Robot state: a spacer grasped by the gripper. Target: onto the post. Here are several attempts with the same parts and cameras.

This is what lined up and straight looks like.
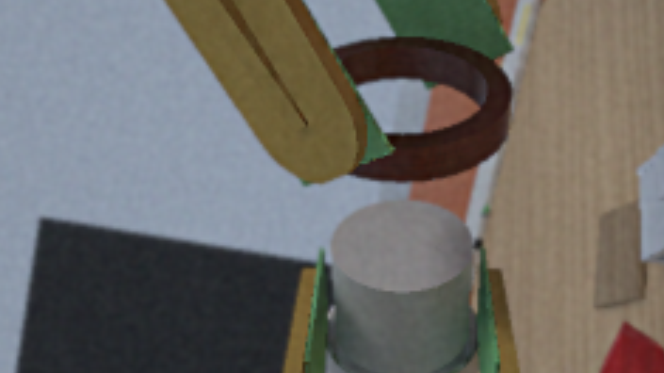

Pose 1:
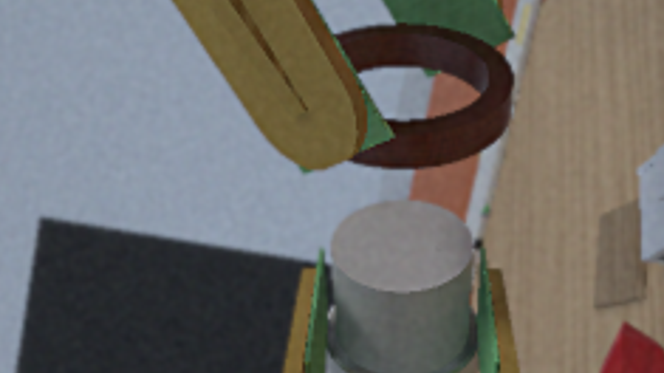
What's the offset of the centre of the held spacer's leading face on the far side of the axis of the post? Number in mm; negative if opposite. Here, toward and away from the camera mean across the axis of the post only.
0
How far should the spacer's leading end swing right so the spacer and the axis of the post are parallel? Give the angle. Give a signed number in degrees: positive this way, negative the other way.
0.3
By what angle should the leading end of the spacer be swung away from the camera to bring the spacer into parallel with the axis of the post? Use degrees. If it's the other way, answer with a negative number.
-0.1
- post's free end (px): (402, 242)
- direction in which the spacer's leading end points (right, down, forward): [-0.01, 0.79, 0.61]

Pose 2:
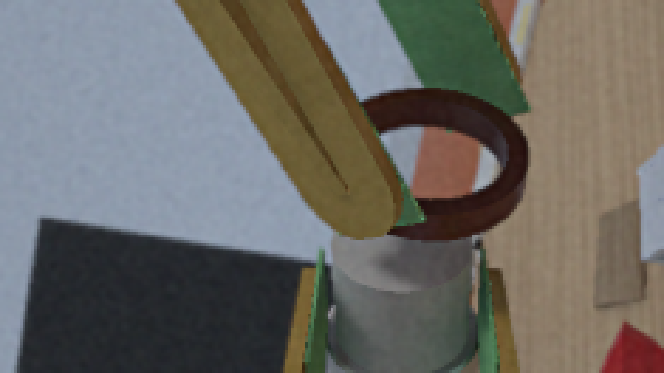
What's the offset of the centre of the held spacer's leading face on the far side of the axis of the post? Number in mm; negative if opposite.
6
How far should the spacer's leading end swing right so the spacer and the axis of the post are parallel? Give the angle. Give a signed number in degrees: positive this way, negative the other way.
2.6
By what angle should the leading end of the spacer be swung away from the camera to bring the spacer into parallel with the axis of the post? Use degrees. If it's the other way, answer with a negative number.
-5.3
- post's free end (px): (402, 242)
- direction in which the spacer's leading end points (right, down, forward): [-0.04, 0.73, 0.68]

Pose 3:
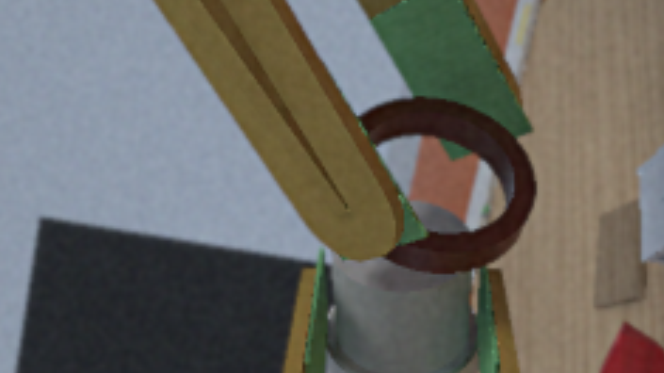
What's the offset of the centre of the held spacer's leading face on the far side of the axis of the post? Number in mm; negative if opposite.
3
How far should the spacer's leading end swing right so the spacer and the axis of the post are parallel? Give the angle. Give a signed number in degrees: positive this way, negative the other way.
9.9
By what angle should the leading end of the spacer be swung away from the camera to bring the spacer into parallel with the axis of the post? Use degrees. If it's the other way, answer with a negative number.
-13.3
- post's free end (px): (402, 242)
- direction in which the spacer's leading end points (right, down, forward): [-0.17, 0.62, 0.77]

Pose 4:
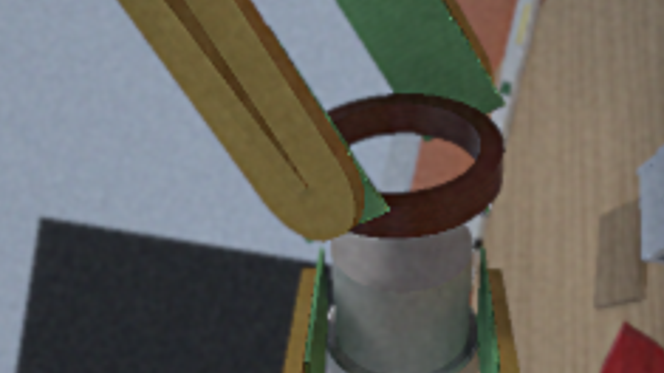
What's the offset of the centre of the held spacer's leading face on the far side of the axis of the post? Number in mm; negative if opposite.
0
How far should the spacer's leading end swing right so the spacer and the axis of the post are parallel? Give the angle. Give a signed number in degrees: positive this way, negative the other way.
-2.2
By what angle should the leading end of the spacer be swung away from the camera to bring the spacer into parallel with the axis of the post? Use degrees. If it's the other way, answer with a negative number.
1.5
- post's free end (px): (402, 242)
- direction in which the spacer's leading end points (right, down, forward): [0.04, 0.81, 0.59]

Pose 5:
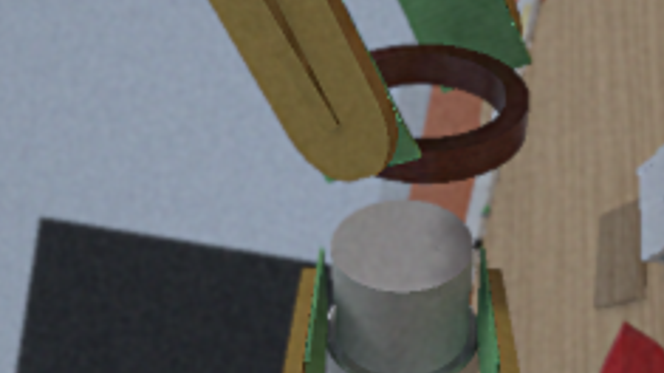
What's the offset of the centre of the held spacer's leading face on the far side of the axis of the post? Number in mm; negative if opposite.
4
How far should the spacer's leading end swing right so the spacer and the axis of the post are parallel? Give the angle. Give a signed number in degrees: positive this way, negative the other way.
0.1
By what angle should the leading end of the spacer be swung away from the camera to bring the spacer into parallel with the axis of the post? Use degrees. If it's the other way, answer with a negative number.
0.2
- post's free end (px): (402, 242)
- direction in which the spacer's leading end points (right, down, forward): [0.00, 0.79, 0.61]

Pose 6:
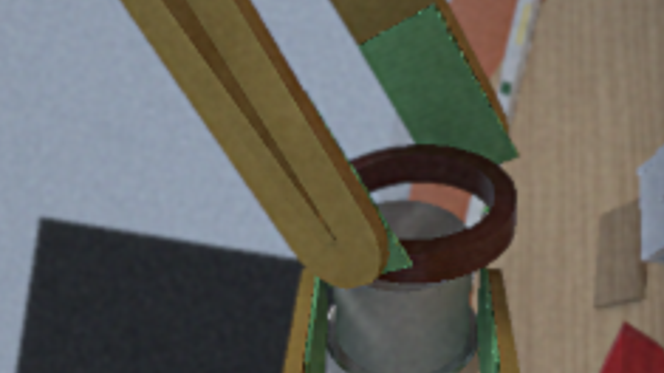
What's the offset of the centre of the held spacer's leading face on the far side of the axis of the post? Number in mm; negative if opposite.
1
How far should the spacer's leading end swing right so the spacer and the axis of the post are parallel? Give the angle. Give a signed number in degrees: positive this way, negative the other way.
-2.2
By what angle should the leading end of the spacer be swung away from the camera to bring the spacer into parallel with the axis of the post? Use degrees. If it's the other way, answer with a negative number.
3.9
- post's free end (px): (402, 242)
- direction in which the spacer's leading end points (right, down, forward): [0.04, 0.83, 0.55]

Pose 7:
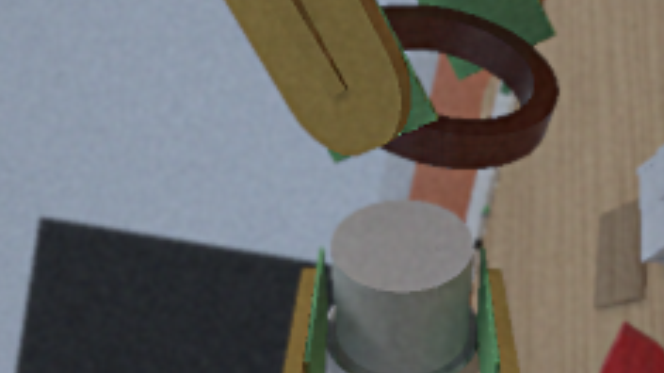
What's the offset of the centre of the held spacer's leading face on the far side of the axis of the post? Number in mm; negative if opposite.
-4
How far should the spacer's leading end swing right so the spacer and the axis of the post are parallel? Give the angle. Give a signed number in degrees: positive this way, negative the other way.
11.1
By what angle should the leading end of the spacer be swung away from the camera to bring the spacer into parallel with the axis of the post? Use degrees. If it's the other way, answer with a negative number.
-3.3
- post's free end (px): (402, 242)
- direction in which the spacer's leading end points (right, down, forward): [-0.19, 0.74, 0.64]
